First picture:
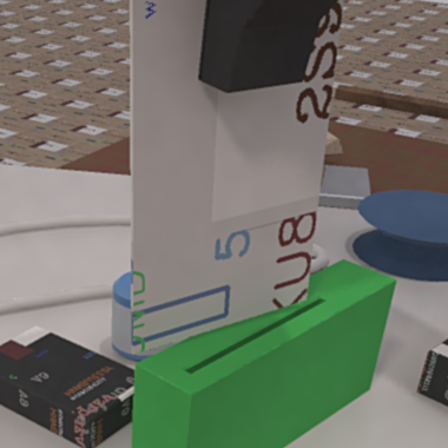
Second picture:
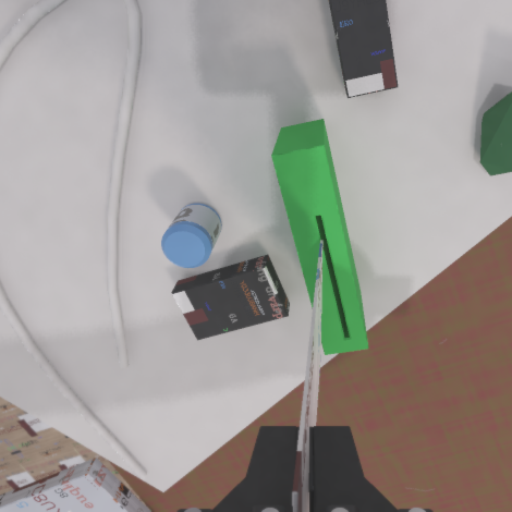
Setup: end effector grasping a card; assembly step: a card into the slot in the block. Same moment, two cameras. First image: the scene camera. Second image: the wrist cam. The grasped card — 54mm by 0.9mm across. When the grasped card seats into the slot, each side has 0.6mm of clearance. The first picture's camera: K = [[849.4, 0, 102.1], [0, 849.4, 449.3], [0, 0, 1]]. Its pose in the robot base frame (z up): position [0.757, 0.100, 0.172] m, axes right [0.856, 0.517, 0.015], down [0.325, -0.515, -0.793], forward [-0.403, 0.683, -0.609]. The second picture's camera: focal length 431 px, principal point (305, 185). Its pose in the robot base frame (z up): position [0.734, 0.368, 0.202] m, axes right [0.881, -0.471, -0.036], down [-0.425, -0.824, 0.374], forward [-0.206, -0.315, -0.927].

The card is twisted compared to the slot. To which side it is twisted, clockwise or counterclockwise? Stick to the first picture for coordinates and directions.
Clockwise
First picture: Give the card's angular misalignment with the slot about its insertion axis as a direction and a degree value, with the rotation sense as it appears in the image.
clockwise 12.8 deg
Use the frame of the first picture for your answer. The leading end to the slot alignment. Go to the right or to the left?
right
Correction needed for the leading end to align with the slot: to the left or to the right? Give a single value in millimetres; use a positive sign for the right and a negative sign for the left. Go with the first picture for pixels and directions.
9.4
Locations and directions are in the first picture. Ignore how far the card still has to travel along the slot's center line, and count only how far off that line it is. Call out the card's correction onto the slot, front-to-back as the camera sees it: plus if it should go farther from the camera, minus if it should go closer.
+2.1 mm
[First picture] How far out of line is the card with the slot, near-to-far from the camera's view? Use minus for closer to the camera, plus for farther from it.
-2.1 mm
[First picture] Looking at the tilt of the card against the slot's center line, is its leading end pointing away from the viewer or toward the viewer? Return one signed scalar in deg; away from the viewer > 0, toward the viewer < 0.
-1.7
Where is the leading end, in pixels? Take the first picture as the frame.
(223, 325)
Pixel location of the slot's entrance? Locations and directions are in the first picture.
(260, 331)
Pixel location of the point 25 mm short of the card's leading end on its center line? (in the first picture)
(229, 229)
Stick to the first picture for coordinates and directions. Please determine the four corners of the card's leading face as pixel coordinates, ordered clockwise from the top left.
(136, 351), (299, 300), (302, 301), (138, 353)
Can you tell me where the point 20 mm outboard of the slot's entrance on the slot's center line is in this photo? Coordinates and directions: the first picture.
(271, 257)
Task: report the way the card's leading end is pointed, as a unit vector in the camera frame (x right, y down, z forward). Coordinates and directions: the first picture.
[0.02, 0.82, 0.58]
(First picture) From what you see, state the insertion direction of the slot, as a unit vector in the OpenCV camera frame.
[-0.01, 0.79, 0.61]
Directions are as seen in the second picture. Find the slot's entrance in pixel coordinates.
(333, 281)
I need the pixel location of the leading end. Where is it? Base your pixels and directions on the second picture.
(320, 302)
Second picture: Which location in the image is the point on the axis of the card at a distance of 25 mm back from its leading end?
(316, 351)
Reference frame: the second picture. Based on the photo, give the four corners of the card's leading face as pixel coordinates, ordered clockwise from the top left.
(320, 243), (322, 243), (320, 354), (318, 354)
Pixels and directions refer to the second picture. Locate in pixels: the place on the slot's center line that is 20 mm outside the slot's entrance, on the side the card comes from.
(335, 316)
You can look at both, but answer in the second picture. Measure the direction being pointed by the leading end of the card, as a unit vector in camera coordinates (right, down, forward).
[0.09, -0.39, 0.92]
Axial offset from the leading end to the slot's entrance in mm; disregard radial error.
1.6 mm
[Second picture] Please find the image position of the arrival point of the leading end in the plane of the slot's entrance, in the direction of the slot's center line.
(320, 299)
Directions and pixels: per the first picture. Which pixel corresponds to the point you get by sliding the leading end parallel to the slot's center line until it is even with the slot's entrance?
(222, 331)
